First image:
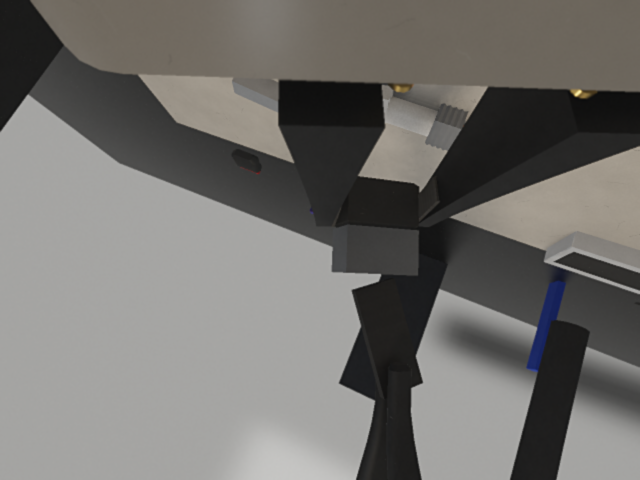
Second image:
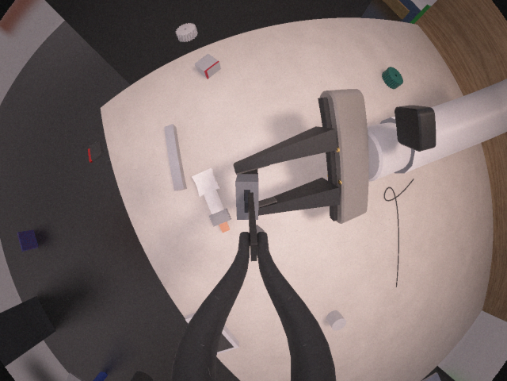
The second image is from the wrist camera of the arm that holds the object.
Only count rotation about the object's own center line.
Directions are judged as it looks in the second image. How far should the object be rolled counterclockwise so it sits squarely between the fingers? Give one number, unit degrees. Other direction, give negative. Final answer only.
0
